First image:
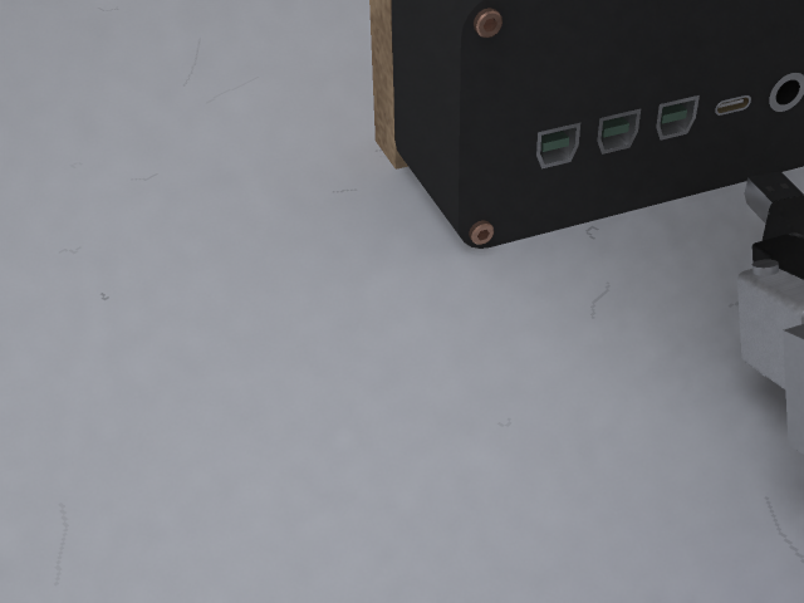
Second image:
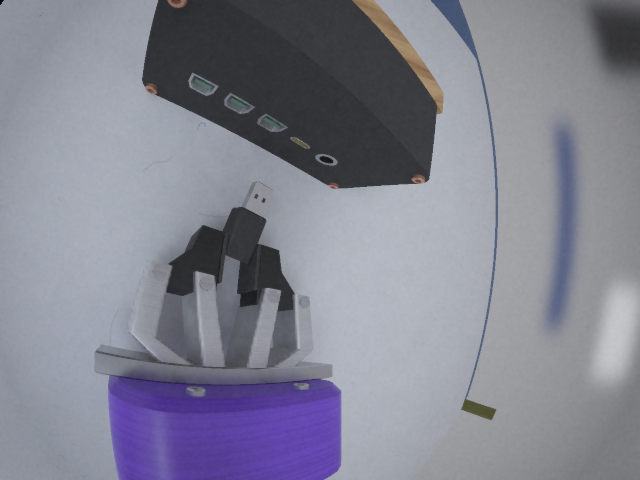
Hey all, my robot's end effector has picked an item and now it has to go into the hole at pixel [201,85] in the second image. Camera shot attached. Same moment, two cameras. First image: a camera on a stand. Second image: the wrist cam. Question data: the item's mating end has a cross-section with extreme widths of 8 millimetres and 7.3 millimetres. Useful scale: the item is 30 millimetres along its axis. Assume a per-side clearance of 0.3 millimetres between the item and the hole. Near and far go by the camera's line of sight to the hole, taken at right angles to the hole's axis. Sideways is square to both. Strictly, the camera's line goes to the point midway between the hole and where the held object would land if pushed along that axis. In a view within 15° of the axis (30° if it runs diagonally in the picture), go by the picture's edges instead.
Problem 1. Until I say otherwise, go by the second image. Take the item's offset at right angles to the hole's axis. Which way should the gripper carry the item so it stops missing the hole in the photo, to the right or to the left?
It should carry it to the left.
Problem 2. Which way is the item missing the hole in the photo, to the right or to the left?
It's missing it to the right.
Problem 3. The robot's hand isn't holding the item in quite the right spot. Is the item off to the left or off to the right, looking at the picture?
It's off to the right.
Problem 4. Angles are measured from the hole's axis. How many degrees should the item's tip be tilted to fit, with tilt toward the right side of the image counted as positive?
-5°
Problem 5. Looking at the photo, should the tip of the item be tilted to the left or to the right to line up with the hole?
To the left.
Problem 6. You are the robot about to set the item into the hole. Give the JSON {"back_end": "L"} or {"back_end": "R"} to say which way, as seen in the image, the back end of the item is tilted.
{"back_end": "L"}
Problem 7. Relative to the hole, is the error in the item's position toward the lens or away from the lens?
Away from the lens
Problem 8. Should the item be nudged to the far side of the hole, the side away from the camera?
No
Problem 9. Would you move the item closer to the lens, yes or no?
Yes
